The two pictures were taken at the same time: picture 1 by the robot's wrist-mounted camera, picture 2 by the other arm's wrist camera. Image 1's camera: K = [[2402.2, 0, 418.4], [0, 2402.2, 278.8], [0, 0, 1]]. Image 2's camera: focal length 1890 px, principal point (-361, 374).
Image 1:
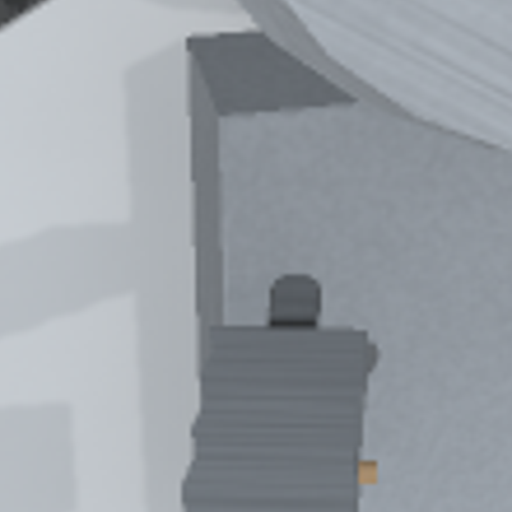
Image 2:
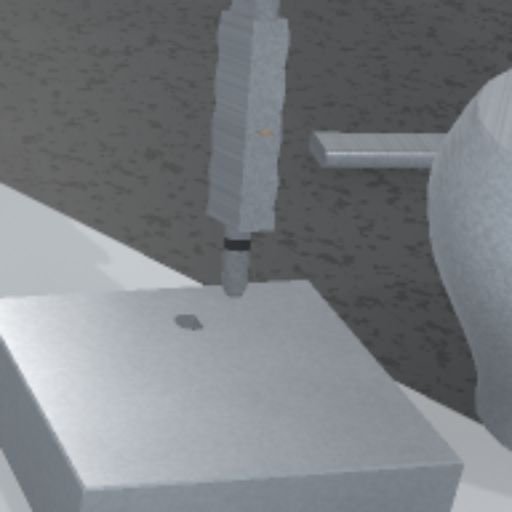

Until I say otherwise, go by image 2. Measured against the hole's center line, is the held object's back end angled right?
no
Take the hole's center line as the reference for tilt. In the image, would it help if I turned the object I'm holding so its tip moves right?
No
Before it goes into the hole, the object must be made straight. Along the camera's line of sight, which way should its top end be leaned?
Toward the camera
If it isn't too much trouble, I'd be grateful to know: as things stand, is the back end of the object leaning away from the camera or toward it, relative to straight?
Away
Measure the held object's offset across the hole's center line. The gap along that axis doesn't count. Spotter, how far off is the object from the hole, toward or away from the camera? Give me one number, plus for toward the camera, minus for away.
-7.1 mm
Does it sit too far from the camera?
Yes.
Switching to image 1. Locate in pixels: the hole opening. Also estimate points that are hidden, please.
(351, 358)
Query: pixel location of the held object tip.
(297, 282)
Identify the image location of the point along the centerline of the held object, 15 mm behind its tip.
(283, 400)
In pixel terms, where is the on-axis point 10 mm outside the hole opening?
(383, 434)
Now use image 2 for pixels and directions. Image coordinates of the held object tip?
(234, 295)
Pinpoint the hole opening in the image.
(190, 322)
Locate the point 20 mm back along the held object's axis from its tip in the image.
(245, 145)
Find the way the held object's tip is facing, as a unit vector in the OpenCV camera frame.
[0.03, 0.95, 0.31]
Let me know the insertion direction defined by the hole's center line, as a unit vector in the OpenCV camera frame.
[-0.01, 0.84, 0.54]
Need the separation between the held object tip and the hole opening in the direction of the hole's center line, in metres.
0.0011
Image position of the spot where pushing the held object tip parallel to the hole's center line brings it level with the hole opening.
(232, 302)
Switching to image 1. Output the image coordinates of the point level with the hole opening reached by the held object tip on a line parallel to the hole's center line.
(294, 274)
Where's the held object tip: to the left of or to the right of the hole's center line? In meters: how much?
0.0015 m left
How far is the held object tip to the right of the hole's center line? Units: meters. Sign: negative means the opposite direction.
-0.0015
